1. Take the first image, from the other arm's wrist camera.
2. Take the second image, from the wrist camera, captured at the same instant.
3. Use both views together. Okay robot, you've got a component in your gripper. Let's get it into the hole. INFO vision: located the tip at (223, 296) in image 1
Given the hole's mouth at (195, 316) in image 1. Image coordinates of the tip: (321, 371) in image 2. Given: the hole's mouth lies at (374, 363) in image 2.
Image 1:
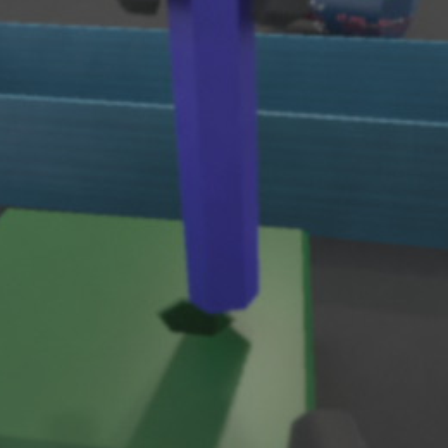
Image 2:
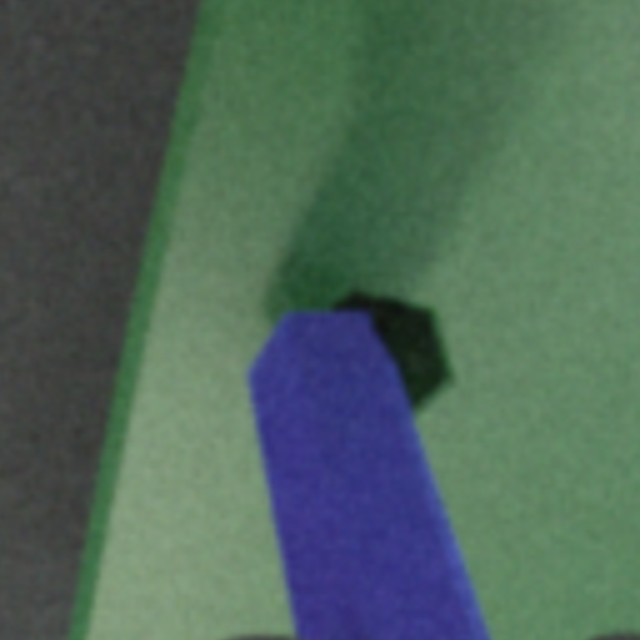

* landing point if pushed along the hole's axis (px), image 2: (321, 345)
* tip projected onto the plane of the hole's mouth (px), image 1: (221, 320)
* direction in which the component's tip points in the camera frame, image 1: [0.13, 0.82, 0.56]
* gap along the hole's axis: 4.3 mm
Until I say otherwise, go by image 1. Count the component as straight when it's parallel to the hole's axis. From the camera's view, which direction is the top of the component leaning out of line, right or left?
Left
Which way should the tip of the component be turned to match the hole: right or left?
Left
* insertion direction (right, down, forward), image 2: [-0.11, -0.55, 0.83]
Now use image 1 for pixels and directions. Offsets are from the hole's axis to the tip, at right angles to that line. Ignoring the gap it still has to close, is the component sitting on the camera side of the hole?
Yes
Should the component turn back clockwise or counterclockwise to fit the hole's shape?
clockwise
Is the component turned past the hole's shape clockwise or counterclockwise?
counterclockwise
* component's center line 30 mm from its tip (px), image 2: (388, 618)
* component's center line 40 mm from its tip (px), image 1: (211, 17)
